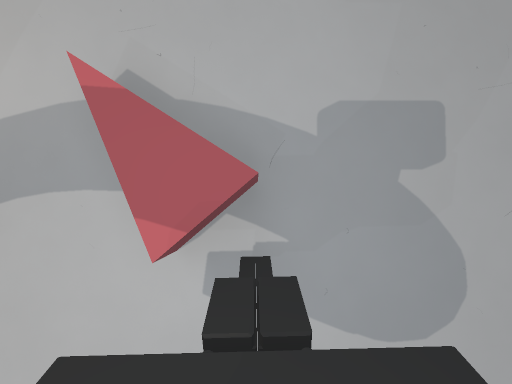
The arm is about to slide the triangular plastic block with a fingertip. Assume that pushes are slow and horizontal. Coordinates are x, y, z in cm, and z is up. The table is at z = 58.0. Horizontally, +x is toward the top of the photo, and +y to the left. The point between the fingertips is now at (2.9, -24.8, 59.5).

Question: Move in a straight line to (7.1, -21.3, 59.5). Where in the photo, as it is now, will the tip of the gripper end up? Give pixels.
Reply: (201, 201)

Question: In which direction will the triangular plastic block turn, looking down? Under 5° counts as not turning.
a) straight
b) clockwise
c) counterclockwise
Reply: a

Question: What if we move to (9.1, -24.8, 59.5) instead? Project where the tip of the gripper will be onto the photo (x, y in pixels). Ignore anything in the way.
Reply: (255, 169)

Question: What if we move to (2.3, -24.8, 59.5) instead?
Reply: (255, 276)
